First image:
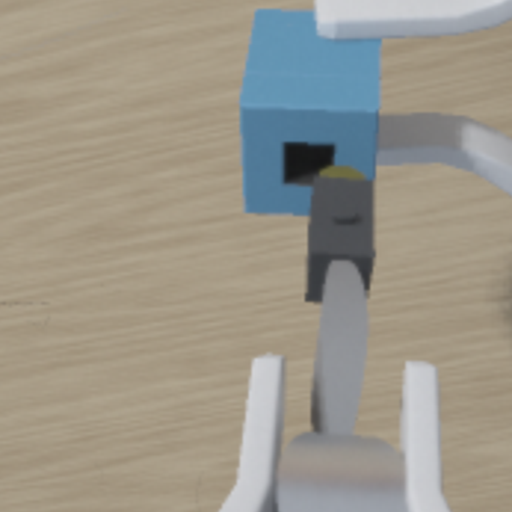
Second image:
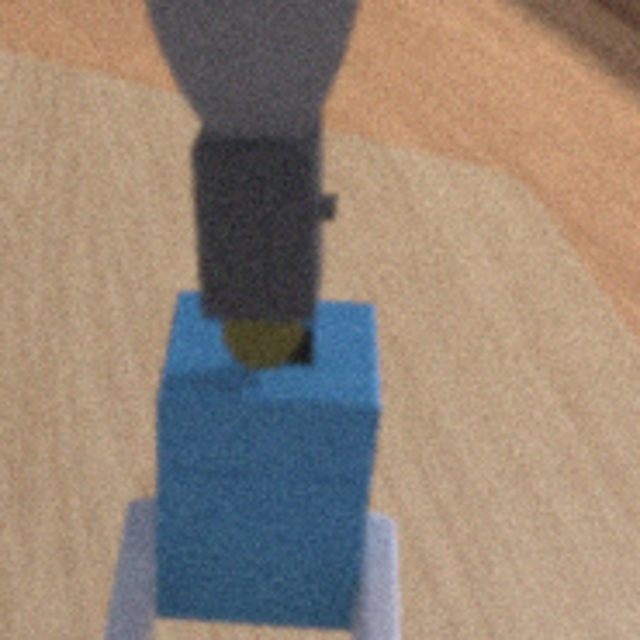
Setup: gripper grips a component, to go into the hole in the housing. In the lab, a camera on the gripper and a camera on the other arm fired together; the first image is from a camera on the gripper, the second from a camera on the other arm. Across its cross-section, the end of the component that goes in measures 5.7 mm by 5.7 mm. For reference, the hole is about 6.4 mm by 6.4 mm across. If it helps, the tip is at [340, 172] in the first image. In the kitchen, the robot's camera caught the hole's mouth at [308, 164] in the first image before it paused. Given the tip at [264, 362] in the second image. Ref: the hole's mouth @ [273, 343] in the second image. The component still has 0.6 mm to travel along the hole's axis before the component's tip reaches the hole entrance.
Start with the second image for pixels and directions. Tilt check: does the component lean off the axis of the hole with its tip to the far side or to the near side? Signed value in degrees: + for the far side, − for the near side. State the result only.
1.7
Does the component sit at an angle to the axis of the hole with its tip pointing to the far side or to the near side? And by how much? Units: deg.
1.7° to the far side
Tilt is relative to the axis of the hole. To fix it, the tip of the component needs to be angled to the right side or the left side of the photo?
It needs to be angled to the left side.
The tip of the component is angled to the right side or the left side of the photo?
It is angled to the right side.
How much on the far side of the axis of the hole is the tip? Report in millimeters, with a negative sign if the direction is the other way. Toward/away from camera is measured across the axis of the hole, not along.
-4
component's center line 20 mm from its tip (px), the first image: [339, 287]
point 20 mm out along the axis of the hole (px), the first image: [298, 268]
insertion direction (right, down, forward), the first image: [0.06, -0.74, 0.67]
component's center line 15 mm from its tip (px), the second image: [260, 182]
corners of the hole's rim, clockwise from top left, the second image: [236, 322], [312, 327], [311, 366], [231, 360]
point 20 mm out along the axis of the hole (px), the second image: [290, 100]
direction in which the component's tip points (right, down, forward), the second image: [0.03, 0.77, 0.63]
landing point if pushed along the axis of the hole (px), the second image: [264, 369]
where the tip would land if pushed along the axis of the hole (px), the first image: [340, 169]
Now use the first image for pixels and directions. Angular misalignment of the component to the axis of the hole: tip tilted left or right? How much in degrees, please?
1.9° left
